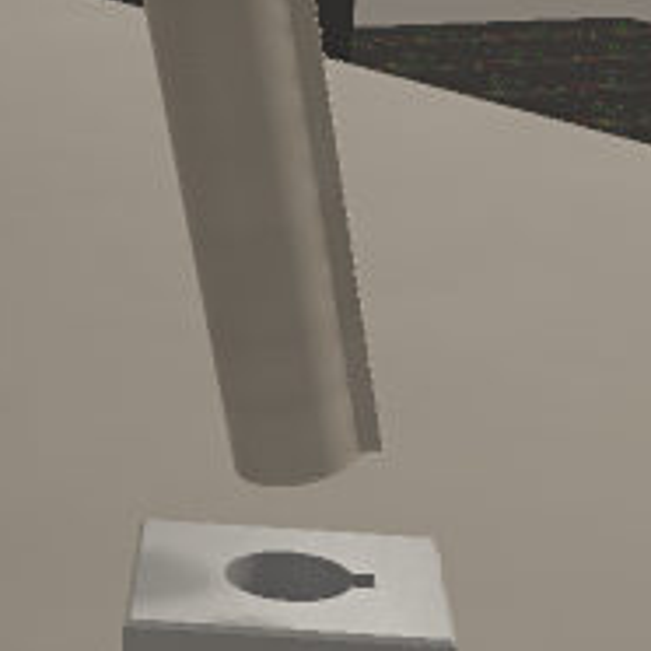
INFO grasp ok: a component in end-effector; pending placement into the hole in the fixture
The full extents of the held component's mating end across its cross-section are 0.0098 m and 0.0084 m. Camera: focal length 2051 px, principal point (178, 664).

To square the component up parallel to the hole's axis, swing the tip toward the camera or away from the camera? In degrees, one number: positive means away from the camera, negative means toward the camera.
-8

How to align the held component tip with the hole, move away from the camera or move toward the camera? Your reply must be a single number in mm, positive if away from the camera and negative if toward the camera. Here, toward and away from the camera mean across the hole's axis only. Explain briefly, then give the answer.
Tip at (297, 455), hole at (289, 575)
Gap along the axis ≈ 7.6 mm
Pushed straight in, it lands at (288, 563)
Its miss has a component of 12.1 px away from the camera
Scale that way ≈ 5.67 px/mm
Offset = 12.1 / 5.67 = 2.1 mm
Final answer: -2.1

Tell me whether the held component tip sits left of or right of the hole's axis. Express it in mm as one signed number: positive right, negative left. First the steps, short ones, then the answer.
Tip at (297, 455), hole at (289, 575)
Gap along the axis ≈ 7.6 mm
Pushed straight in, it lands at (288, 563)
Its miss has a component of 1.5 px left
Scale that way ≈ 15.05 px/mm
Offset = 1.5 / 15.05 = 0.1 mm
Final answer: -0.1

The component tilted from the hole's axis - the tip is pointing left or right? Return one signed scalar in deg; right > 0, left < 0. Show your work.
Tip at (297, 455)
20 mm back along its center line: (245, 162)
If it were straight, that would be at (322, 146)
The difference has a component of 74.8 px left
At about 16.45 px/mm, that's 74.8 / 16.45 = 4.5 mm
Its rear end leans asin(4.5 / 20) = 13° that way, so its tip points right
Final answer: 13
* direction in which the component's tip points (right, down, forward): [0.19, 0.83, 0.52]
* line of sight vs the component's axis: 63 degrees
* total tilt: 16 degrees
